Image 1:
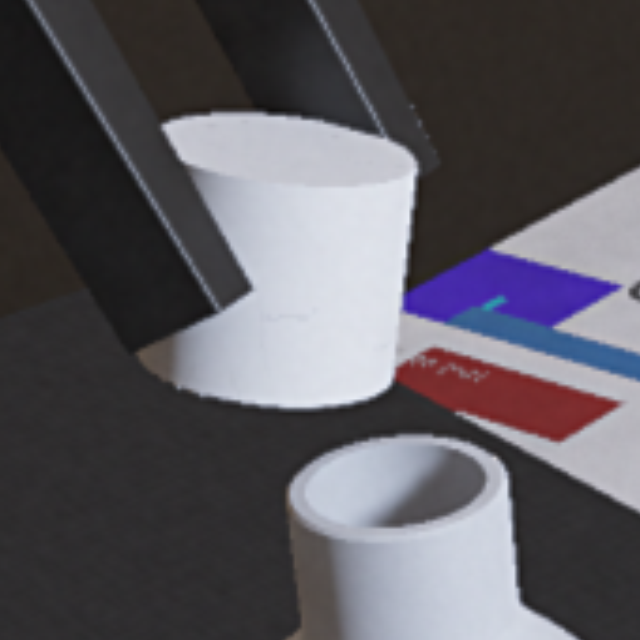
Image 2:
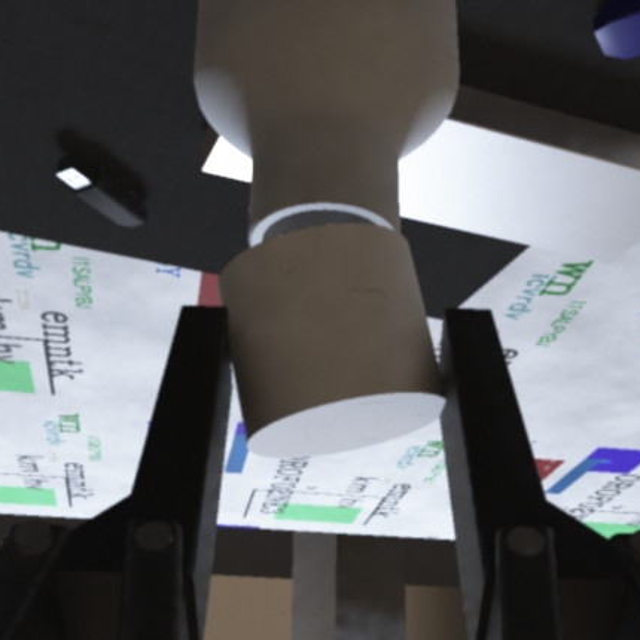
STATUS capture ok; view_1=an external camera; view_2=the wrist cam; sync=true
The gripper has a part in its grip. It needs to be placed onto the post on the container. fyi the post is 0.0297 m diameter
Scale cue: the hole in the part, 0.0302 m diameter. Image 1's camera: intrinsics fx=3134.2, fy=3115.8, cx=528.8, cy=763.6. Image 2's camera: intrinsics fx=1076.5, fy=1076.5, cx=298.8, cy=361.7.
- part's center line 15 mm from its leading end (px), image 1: [275, 255]
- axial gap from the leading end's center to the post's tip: 15.4 mm
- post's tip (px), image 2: [324, 243]
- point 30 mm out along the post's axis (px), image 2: [323, 385]
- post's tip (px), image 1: [396, 484]
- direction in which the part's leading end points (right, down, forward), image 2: [-0.19, -0.93, 0.31]
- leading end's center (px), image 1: [265, 364]

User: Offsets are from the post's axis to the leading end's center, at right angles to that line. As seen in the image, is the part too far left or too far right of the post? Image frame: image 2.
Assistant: Too far left
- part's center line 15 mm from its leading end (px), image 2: [330, 347]

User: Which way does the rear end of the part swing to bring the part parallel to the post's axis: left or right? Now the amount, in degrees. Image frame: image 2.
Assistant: 12 degrees left

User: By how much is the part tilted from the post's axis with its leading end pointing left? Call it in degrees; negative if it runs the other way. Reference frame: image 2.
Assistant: 12
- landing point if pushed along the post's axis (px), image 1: [278, 467]
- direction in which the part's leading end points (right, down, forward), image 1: [-0.12, 0.90, 0.43]

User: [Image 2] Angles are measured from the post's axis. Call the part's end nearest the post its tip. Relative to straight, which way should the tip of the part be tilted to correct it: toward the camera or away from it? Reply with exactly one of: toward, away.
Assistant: away

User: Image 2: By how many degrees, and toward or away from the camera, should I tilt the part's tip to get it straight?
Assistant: 6 degrees, away from the camera.
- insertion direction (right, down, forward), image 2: [0.02, -0.91, 0.41]

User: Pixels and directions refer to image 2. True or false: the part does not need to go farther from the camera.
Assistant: False

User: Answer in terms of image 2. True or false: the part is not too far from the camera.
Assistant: True
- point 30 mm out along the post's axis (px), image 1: [373, 277]
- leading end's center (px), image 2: [313, 267]
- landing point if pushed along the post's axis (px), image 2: [314, 192]

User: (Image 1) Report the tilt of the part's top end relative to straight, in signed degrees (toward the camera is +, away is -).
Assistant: -6°

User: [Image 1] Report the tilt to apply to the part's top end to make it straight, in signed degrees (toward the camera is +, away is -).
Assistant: +6°

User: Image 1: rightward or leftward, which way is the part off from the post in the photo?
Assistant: leftward
